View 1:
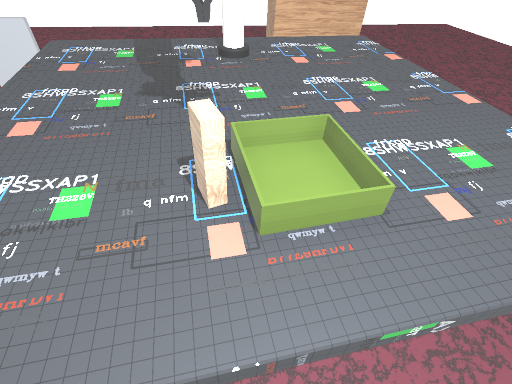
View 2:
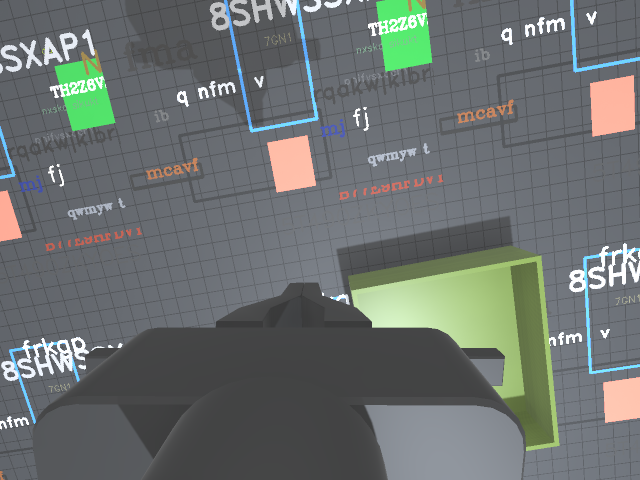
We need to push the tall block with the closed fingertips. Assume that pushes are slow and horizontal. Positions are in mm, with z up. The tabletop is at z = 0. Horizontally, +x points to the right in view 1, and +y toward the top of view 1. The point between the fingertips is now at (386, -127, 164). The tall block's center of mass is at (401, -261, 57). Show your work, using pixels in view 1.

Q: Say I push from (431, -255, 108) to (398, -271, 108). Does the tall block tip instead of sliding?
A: Center of mass: (209, 156)
Path: (236, 113) to (201, 119)
The push is 108 mm up, and the edge of the base is 13 mm past the center of mass.
Tipping takes table friction over about 0.1, and most tables have more.
Answer: Yes.
